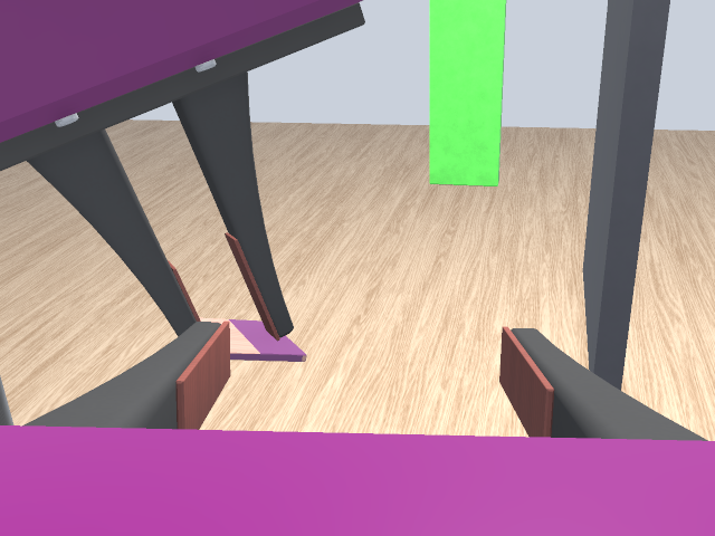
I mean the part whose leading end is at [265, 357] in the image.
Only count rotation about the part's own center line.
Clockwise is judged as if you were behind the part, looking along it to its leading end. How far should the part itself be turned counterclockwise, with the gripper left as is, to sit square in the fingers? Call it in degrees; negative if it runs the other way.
-32
